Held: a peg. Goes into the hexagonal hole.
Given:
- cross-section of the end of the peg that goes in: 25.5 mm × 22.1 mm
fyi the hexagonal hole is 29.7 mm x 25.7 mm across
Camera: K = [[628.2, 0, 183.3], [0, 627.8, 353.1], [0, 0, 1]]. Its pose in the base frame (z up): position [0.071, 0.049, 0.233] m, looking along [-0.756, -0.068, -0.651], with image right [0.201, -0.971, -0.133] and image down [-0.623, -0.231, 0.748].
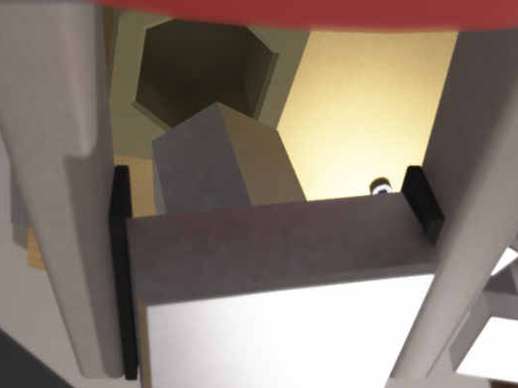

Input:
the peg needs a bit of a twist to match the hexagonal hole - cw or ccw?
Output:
cw
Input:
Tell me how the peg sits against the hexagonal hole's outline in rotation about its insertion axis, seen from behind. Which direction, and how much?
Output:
Counterclockwise, 11.5 degrees
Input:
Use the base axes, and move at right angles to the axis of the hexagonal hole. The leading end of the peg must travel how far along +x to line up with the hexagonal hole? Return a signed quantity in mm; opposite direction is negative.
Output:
2.2
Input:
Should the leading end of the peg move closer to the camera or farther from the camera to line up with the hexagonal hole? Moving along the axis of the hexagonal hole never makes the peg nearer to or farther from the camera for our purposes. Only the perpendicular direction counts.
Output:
closer
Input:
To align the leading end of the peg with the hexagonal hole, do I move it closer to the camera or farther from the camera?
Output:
closer
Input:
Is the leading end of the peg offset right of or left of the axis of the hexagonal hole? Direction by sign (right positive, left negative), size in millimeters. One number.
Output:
-0.4
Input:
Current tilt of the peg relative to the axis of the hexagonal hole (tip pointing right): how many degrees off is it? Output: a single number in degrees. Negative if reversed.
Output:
-5.6
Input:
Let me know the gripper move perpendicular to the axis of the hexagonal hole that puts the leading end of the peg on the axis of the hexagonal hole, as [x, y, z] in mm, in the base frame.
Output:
[2.2, 0.4, 0.1]
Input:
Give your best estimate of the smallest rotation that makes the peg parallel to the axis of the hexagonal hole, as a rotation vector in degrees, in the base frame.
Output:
[-6, 0, 0]
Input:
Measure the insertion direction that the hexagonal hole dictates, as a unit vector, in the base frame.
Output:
[0.00, 0.19, -0.98]
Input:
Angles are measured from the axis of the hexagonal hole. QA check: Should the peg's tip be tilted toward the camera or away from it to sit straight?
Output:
The tip should be tilted 2.3° away from the camera.
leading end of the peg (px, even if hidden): (212, 163)
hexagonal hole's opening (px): (202, 79)
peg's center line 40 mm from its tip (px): (262, 331)
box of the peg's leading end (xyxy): [157, 108, 268, 210]
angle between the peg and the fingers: 94.6°
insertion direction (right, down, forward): [-0.05, -0.78, 0.63]
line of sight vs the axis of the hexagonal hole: 27.9°
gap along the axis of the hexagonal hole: 25.7 mm
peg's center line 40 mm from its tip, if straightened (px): (234, 329)
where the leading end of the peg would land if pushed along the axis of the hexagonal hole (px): (202, 90)
